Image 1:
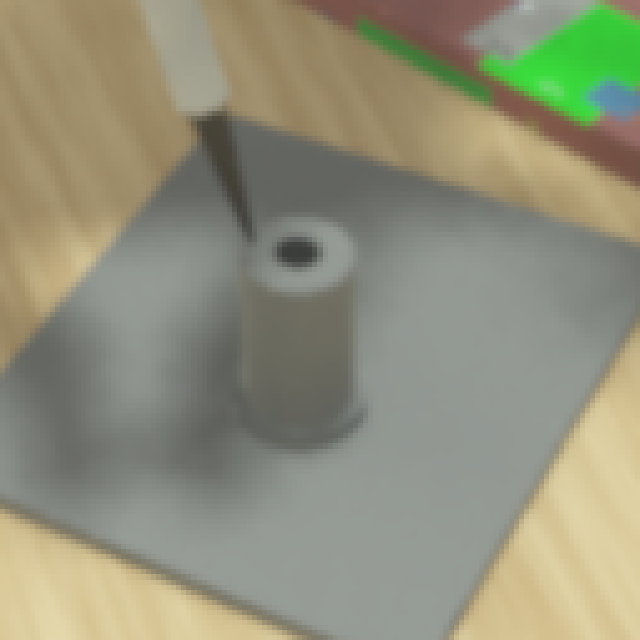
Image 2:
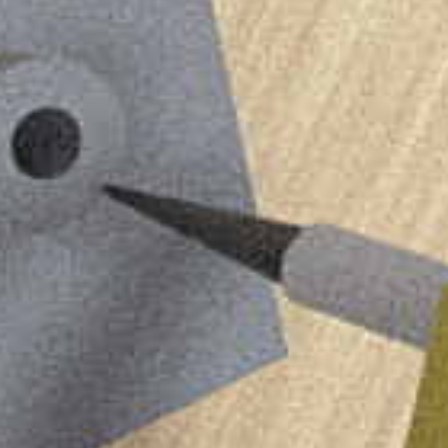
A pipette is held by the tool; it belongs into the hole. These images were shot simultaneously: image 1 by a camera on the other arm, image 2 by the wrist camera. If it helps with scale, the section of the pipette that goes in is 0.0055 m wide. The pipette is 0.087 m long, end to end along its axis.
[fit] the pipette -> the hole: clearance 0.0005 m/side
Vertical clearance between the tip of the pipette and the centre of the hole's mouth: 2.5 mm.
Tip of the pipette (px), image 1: (251, 240)
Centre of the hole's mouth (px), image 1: (297, 252)
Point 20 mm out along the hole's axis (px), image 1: (297, 139)
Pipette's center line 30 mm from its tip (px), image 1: (194, 72)
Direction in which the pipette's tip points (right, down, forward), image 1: [0.31, 0.76, 0.57]
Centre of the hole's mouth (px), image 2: (46, 143)
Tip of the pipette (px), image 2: (107, 189)
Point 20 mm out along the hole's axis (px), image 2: (169, 159)
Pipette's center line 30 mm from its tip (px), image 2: (348, 275)
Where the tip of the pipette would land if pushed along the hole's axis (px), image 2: (93, 187)
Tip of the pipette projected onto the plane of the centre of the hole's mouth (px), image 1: (252, 254)
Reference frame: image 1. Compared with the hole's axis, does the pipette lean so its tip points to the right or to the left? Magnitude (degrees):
Right, 13 degrees
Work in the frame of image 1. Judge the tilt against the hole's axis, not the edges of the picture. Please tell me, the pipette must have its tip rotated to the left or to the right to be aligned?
To the left.
